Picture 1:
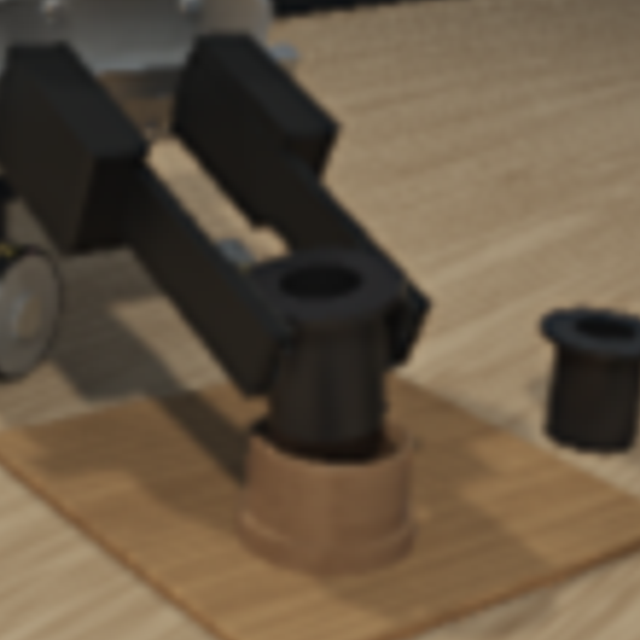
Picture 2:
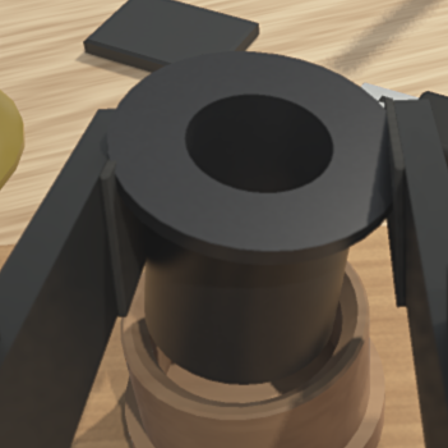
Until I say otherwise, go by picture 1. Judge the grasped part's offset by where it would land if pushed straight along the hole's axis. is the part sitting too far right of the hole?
no
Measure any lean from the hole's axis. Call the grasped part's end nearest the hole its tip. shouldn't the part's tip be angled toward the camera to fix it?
yes
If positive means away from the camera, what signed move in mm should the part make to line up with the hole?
-1.8 mm
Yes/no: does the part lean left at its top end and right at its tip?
yes
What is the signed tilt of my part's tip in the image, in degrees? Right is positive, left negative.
7°
